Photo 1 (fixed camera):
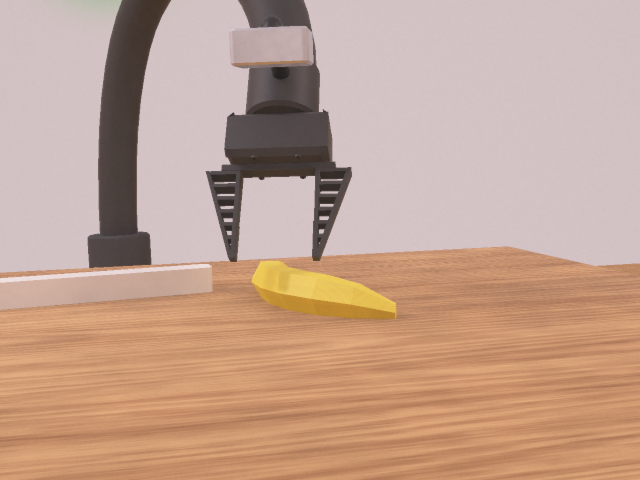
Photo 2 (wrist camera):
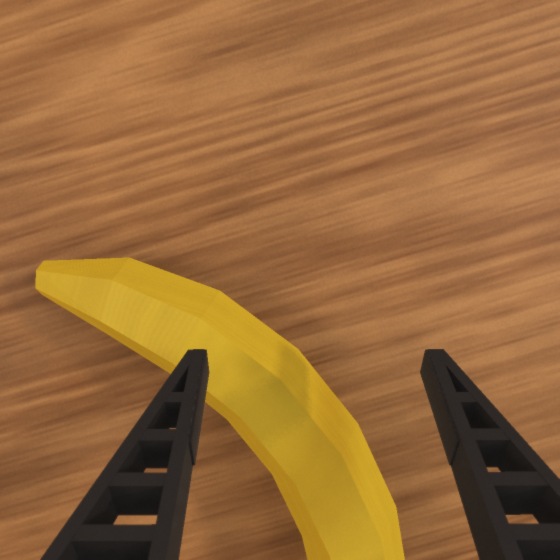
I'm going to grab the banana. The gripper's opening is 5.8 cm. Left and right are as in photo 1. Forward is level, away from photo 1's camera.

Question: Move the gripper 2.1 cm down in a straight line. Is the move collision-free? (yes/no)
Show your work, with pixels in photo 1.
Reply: Path of the gripper's tip: (274, 259) to (274, 287)
Height above the table: 4.1 cm to 2.0 cm
After 1.1 cm, a finger hits the banana at (313, 275).
Answer: no
